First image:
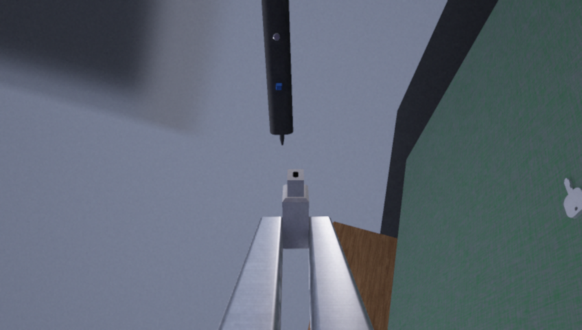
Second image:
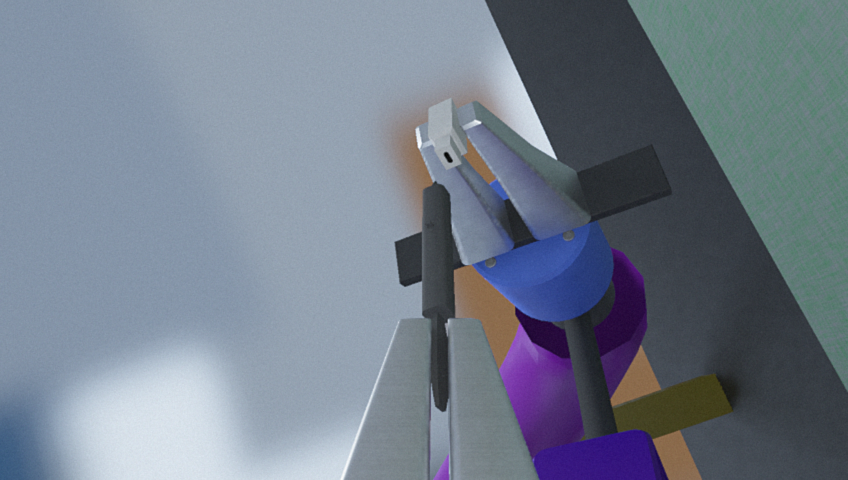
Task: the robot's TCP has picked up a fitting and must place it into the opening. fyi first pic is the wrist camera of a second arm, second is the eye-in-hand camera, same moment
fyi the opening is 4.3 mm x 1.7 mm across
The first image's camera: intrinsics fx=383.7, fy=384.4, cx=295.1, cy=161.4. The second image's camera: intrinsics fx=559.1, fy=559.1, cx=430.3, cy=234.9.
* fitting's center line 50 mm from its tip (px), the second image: (439, 338)
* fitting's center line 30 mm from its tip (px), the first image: (277, 37)
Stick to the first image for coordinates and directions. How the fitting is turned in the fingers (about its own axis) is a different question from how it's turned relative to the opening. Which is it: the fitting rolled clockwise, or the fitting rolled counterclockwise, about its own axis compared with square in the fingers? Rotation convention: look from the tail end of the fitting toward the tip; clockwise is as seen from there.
counterclockwise
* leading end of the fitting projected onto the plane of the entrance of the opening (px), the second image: (436, 162)
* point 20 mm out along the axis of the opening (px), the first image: (295, 109)
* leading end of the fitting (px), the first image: (282, 144)
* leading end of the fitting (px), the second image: (436, 182)
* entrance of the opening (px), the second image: (448, 157)
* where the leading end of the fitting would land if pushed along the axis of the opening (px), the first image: (282, 174)
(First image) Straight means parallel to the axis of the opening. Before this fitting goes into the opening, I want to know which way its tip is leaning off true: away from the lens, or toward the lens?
Away from the lens
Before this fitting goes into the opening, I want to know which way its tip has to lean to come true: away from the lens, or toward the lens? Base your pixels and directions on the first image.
Toward the lens
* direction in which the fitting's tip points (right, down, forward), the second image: [-0.01, -0.75, 0.67]
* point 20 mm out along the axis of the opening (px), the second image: (448, 201)
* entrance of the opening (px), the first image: (295, 174)
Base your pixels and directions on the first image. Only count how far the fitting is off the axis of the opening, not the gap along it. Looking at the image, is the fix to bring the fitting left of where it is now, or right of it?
The fix is to bring it right.
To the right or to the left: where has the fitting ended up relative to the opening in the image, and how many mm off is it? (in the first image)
To the left, 3.8 mm
